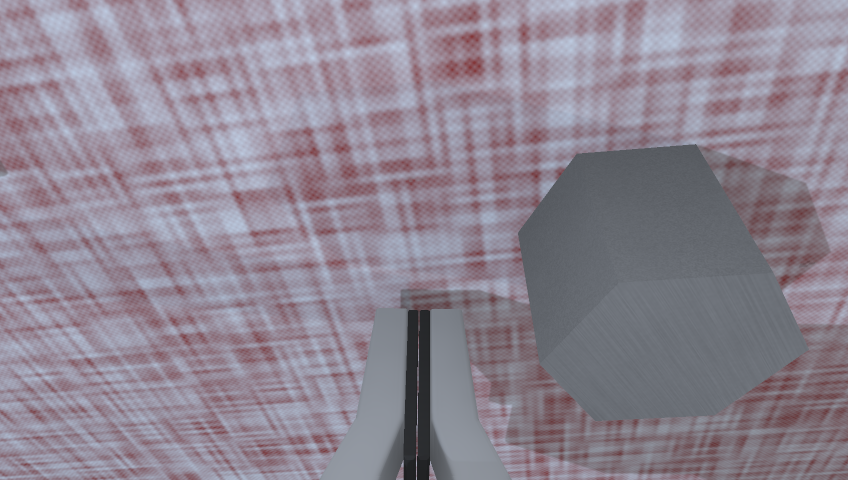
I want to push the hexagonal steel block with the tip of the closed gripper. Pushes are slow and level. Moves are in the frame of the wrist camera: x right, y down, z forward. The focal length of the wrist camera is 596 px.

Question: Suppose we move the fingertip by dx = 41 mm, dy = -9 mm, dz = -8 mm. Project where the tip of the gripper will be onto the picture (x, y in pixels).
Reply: [619, 294]

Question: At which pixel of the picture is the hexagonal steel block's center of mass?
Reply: [645, 283]

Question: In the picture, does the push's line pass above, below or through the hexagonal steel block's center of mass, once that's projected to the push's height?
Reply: Below it

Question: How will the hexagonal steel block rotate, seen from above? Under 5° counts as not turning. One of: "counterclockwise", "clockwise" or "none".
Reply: counterclockwise

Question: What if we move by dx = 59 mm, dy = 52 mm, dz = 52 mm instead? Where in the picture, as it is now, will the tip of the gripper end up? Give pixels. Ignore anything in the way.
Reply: [612, 474]
